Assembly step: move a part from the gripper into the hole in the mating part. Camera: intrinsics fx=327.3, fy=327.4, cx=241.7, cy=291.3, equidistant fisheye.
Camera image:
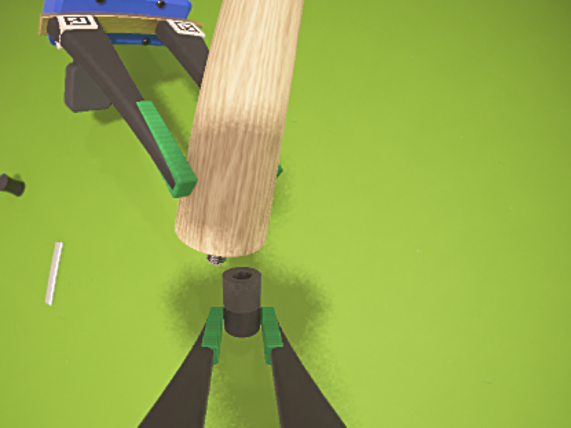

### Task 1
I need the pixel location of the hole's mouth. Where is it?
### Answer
[241, 274]

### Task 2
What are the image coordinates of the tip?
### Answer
[216, 259]

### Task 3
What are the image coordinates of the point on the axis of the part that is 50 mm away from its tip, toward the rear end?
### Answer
[237, 132]

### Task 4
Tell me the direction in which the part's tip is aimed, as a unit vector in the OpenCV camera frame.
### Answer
[-0.17, 0.74, 0.65]

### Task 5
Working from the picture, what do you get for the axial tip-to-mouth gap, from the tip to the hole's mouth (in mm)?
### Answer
13.3 mm

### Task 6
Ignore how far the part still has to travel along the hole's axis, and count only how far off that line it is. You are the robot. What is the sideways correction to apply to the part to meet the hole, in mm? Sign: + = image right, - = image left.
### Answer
+10.4 mm

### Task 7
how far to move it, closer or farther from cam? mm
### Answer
farther, 13.7 mm

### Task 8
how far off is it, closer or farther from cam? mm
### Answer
closer, 13.7 mm

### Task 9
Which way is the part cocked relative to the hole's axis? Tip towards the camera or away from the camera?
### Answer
away

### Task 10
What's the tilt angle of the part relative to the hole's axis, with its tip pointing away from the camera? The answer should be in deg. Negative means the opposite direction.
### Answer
+14

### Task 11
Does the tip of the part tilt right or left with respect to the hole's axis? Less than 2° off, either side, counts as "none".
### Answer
left

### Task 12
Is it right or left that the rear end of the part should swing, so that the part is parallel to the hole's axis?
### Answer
left
